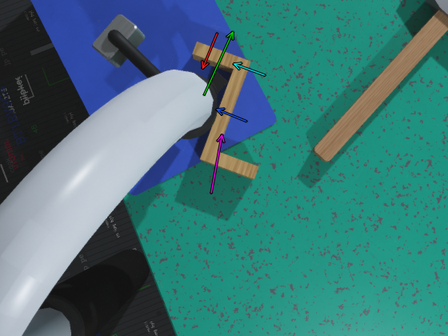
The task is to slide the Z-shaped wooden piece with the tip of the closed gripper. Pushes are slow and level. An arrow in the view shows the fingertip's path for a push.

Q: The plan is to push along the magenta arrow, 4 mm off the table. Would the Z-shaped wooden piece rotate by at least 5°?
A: No
